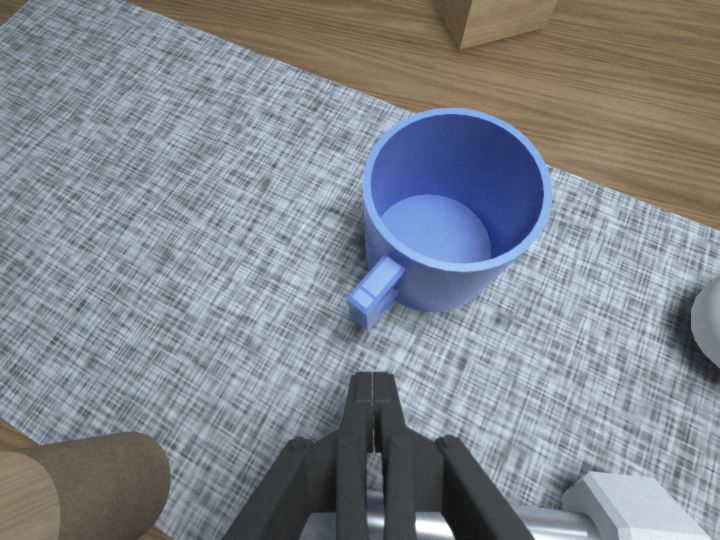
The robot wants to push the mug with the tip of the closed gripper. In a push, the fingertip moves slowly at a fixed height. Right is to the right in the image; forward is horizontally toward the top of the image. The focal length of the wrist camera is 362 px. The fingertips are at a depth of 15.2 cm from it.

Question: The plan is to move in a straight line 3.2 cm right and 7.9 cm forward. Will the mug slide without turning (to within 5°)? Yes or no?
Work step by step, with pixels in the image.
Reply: The push goes from (372, 395) to (435, 223).
In the image, it goes mostly up.
The center of mass is at (432, 234). Projected to the push's height, it's at (440, 213).
The push's line passes through the center of mass.
Pushing up, through the center of mass, slides it with almost no turn.
Answer: Yes

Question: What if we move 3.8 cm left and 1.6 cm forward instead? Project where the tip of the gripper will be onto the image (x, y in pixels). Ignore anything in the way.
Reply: (286, 357)

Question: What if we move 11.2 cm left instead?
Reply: (112, 395)
